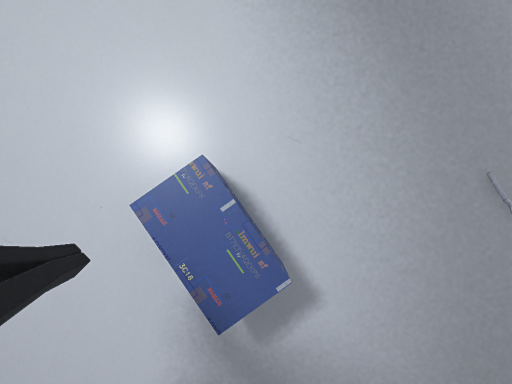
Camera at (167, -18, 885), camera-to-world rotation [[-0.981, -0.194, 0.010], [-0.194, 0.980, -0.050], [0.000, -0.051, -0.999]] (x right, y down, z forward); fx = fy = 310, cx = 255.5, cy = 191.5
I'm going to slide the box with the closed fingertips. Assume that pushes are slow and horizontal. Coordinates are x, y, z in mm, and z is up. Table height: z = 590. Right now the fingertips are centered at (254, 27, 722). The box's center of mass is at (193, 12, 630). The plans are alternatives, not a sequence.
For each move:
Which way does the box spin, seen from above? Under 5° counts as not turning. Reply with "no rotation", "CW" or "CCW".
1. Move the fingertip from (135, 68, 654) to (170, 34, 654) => no rotation
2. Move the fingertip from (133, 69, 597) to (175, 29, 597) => no rotation
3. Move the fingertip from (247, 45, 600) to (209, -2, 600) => CW
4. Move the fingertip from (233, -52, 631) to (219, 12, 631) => CCW
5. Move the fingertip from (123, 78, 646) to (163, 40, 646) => no rotation
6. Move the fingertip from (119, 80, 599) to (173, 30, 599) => no rotation
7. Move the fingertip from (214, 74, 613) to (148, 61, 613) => CCW
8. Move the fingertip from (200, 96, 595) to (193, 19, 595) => CCW
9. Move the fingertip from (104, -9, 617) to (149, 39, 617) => CW
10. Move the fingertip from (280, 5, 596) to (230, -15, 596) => CW
